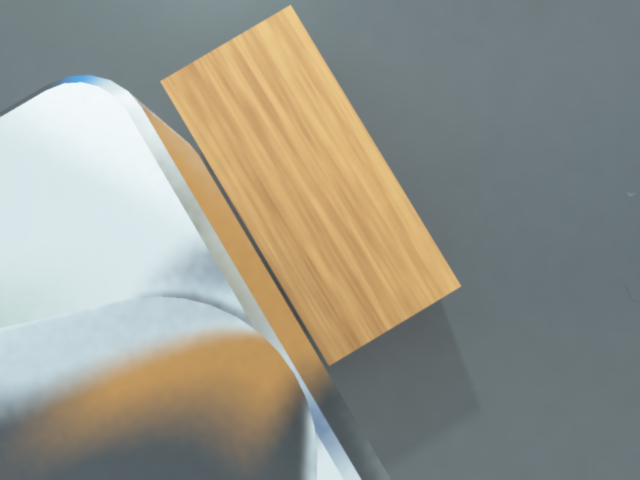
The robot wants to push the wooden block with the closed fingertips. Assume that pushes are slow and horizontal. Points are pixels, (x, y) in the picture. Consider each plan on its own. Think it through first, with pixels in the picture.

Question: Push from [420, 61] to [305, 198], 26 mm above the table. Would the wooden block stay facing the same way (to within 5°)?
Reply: Center of mass: [310, 190]
Looking along the push, its line passes 1 mm left of the center of mass.
That leaves almost no lever to turn it.
Answer: Yes

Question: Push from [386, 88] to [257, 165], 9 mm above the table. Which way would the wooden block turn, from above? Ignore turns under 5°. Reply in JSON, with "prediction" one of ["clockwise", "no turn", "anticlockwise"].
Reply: Center of mass: [310, 190]
Looking along the push, its line passes 24 mm right of the center of mass.
Pushing on the right turns it counterclockwise.
Answer: {"prediction": "anticlockwise"}
